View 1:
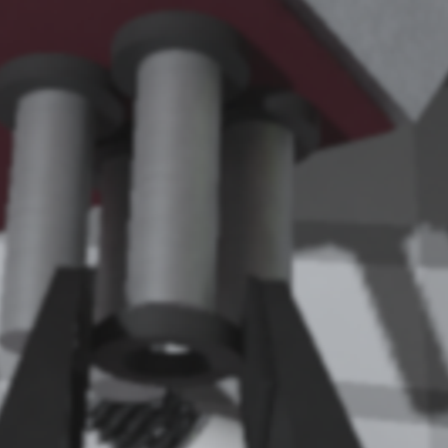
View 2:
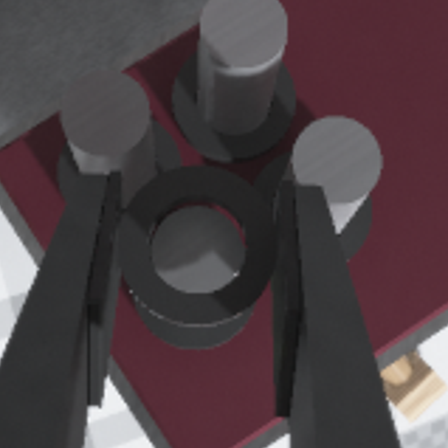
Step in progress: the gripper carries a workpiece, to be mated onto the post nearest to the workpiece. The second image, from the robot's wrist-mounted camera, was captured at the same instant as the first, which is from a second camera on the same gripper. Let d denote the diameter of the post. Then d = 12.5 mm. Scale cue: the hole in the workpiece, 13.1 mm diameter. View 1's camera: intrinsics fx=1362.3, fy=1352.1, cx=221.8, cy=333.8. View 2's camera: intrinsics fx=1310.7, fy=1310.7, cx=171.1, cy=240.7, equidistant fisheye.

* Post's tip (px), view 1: [169, 317]
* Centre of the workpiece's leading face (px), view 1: [168, 333]
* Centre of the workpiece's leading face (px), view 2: [197, 248]
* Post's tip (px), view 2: [196, 251]
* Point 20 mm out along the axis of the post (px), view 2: [198, 228]
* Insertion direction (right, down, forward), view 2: [0.01, 0.15, 0.99]
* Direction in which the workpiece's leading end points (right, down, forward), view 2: [0.01, 0.15, 0.99]
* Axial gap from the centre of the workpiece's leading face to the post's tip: 3 mm
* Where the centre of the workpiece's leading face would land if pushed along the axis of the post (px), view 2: [197, 251]
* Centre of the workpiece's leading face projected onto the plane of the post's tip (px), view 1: [169, 317]
